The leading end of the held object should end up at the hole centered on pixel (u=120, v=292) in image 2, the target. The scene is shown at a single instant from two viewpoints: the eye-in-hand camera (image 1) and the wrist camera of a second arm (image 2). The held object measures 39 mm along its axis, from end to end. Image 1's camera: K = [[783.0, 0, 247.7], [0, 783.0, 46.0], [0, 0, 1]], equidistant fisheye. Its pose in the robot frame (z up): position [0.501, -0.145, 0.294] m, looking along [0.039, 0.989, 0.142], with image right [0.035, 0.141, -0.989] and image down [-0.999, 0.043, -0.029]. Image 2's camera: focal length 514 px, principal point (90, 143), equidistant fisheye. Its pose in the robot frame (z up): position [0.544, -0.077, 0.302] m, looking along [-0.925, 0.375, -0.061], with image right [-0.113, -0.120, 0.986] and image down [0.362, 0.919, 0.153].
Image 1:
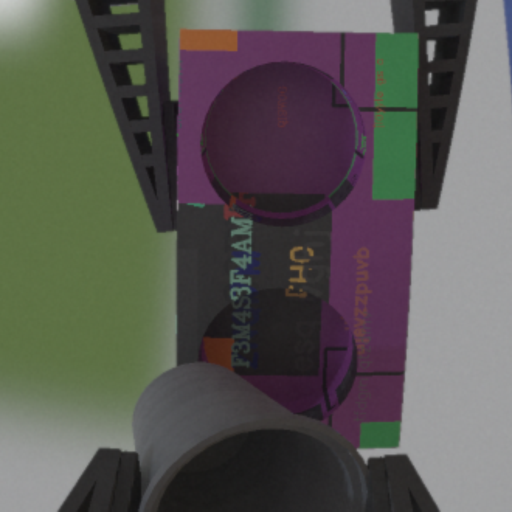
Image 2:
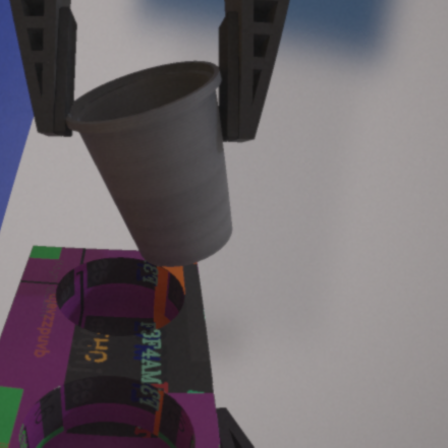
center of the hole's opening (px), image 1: (278, 363)
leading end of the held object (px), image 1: (195, 420)
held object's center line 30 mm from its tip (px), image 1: (243, 497)
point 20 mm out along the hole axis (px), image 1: (281, 403)
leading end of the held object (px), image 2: (185, 237)
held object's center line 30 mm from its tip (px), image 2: (151, 125)
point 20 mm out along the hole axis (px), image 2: (121, 222)
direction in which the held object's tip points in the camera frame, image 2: [0.32, 0.89, 0.32]
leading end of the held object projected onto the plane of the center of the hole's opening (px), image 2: (181, 277)
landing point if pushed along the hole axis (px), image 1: (199, 395)
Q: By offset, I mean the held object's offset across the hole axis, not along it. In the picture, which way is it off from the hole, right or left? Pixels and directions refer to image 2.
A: right
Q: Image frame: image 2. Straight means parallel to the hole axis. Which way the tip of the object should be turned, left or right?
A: It should be turned to the left.
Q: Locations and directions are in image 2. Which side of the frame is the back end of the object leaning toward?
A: Left
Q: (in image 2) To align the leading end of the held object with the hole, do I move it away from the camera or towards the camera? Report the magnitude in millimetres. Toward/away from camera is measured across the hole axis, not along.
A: towards, 8.0 mm
